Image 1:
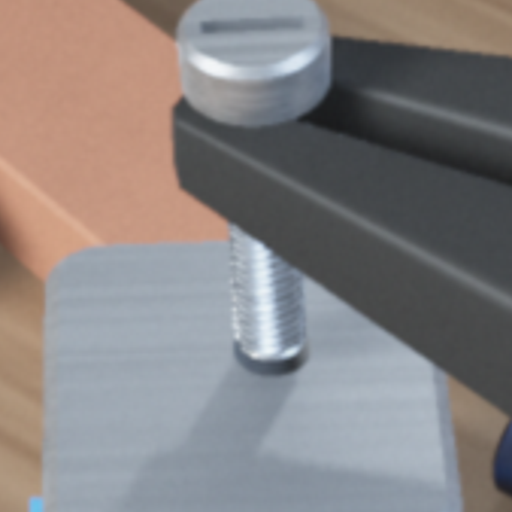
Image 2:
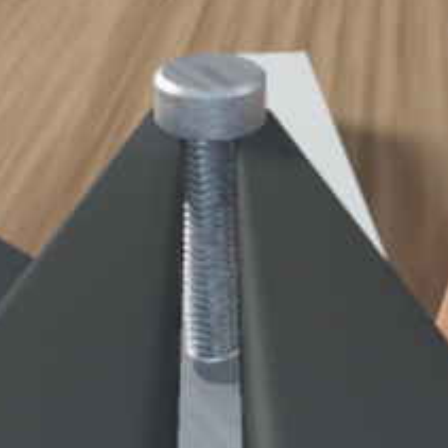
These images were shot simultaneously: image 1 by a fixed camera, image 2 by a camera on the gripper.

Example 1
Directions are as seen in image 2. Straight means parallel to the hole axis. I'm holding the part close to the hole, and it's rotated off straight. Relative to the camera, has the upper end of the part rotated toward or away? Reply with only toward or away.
away

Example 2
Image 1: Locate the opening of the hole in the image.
(272, 348)

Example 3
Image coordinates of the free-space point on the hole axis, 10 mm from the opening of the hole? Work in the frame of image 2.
(223, 286)

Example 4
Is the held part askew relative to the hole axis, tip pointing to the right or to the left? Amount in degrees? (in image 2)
0 degrees

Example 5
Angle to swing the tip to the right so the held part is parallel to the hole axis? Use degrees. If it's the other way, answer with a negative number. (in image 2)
0

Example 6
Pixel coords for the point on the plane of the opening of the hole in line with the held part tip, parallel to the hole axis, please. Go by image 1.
(271, 359)

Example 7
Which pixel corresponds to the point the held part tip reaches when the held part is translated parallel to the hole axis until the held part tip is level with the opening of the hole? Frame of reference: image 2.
(212, 368)

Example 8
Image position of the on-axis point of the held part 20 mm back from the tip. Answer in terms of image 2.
(211, 180)

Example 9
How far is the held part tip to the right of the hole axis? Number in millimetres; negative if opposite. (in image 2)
-1.1

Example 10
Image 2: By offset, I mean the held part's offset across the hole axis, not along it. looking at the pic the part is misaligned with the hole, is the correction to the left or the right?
to the right

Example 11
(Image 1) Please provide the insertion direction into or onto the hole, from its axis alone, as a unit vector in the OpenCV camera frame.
[-0.02, 0.70, 0.71]

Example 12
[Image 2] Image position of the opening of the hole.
(223, 365)

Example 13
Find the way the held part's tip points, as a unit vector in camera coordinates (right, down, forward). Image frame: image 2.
[0.01, 0.96, 0.29]

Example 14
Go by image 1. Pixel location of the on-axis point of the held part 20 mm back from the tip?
(260, 150)

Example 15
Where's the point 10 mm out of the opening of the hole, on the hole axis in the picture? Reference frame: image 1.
(272, 260)

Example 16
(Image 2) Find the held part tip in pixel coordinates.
(212, 347)

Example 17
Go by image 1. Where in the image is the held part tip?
(271, 336)

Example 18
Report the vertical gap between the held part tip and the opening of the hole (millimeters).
2.7 mm

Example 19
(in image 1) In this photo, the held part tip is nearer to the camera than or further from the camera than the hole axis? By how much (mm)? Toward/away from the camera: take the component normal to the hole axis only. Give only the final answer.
nearer, 1.3 mm

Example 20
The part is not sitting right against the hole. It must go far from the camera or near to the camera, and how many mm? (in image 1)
Far from the camera, by 1.3 mm.

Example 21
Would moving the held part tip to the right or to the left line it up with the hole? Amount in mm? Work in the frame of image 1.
right, 0.1 mm
